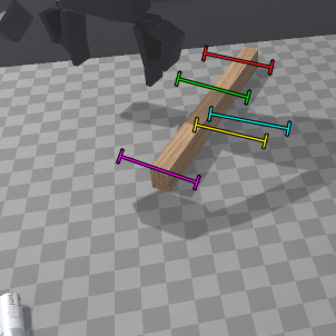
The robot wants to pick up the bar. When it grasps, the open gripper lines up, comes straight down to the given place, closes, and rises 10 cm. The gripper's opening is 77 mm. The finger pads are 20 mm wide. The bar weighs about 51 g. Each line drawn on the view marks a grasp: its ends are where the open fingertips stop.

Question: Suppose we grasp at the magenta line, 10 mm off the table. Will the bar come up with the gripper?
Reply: Yes
